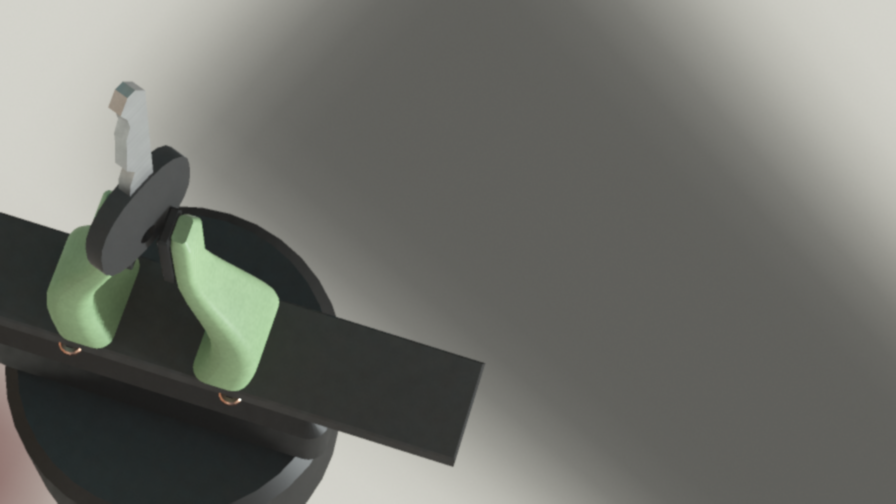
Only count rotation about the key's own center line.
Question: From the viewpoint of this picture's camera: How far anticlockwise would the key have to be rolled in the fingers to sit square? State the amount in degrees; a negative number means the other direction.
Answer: 20
